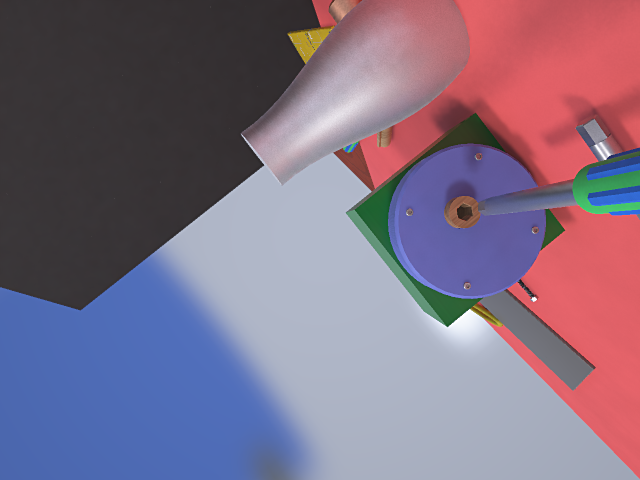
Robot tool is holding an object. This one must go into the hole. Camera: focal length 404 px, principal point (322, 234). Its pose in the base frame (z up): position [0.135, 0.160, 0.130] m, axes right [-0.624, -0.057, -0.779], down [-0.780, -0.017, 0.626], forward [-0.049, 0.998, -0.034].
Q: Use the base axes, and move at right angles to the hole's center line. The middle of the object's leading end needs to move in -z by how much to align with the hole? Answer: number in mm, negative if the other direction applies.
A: -5.0
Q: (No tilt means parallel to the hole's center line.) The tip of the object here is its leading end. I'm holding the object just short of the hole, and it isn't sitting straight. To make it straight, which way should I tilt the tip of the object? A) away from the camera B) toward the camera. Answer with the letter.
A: B
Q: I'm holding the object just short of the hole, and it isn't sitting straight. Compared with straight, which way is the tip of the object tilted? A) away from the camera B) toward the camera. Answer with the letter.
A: A
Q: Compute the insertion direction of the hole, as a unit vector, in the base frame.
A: [0.00, 1.00, 0.00]
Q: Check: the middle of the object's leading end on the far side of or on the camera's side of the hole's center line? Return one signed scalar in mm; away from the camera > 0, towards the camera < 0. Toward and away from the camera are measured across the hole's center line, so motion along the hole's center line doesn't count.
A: 5.0
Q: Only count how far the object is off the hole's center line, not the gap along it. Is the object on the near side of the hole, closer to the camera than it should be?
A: No
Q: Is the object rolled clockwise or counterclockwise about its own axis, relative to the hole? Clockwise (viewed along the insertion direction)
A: clockwise
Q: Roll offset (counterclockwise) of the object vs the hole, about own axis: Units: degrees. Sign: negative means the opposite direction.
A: -13
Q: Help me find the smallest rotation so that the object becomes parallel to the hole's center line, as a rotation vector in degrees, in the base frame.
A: [2, 0, -3]
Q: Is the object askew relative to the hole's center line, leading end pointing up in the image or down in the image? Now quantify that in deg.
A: down, 1°
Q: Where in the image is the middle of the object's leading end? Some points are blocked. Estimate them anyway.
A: (485, 207)
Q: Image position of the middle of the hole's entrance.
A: (465, 212)
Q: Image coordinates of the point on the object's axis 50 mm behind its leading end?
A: (536, 198)
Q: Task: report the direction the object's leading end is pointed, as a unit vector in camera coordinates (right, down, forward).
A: [0.00, 0.00, 1.00]
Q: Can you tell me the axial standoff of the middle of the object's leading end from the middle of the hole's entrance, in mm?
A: 13.9 mm
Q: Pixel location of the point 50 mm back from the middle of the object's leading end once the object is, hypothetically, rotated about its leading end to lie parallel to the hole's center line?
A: (543, 200)
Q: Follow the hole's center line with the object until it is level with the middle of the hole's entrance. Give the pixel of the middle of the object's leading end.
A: (473, 208)
